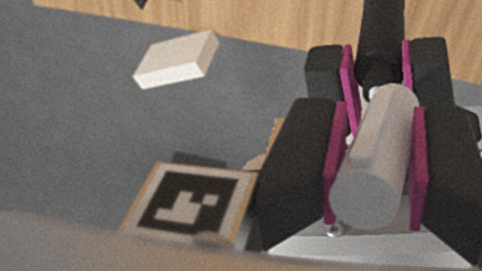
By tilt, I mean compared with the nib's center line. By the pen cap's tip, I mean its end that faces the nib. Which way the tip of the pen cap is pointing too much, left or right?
It points too much to the right.
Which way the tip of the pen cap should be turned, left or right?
It should be turned to the left.
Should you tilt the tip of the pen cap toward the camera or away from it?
toward
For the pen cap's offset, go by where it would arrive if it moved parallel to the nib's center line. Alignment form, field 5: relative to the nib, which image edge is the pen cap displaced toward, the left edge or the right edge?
Right edge
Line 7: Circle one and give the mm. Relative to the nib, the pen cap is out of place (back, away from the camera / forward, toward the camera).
Forward, toward the camera, 1.9 mm
